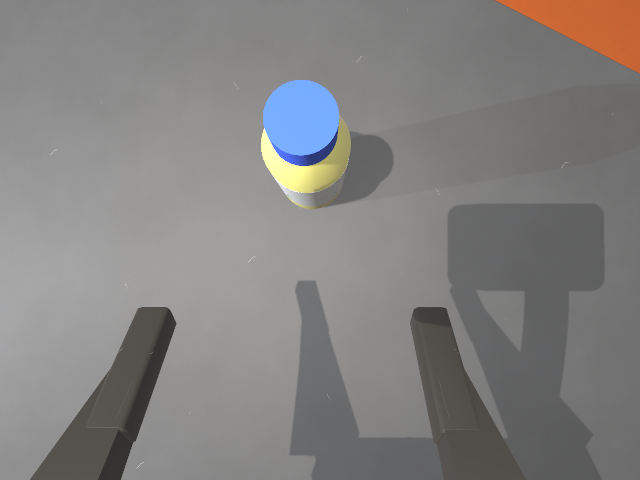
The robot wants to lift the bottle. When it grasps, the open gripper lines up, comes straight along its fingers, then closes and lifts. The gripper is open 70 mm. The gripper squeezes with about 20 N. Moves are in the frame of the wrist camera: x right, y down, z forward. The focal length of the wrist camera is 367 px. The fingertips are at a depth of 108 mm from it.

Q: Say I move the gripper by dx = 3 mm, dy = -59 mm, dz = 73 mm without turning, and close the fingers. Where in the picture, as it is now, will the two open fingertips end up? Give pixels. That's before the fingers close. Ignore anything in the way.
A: (237, 166) and (379, 165)

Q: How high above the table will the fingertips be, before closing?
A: 64 mm

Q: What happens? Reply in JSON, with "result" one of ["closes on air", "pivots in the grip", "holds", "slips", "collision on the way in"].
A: {"result": "holds"}
